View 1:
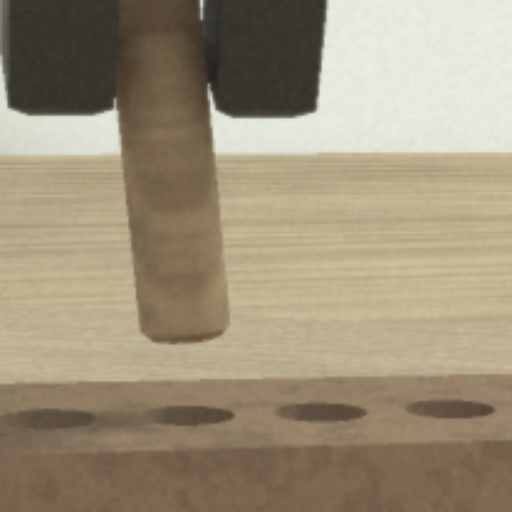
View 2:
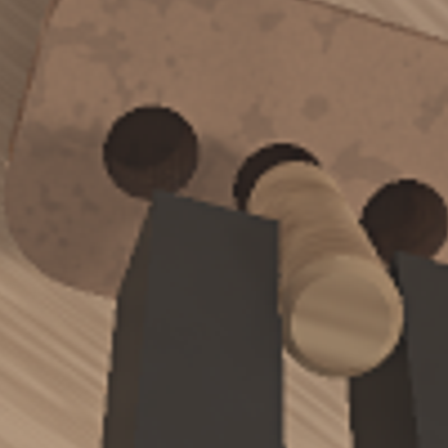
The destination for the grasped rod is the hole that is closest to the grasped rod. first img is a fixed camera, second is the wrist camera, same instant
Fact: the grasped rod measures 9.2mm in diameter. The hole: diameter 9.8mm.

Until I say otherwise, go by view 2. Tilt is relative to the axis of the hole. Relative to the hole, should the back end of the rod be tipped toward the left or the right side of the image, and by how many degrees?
Toward the right side, 4.9 degrees
